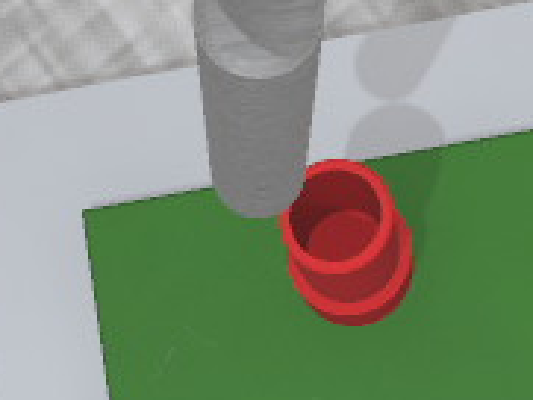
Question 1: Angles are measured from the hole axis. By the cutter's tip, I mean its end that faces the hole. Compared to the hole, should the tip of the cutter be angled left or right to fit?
Right.

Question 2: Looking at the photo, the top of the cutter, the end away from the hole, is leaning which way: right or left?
right

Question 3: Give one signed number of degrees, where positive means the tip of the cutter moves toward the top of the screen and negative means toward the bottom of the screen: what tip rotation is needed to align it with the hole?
3

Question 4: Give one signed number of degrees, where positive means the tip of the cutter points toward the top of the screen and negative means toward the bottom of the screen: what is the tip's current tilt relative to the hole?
-3

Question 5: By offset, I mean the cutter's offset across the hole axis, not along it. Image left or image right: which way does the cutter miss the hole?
Image left

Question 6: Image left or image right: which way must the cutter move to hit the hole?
Image right

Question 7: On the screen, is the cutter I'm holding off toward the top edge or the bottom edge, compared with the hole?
bottom
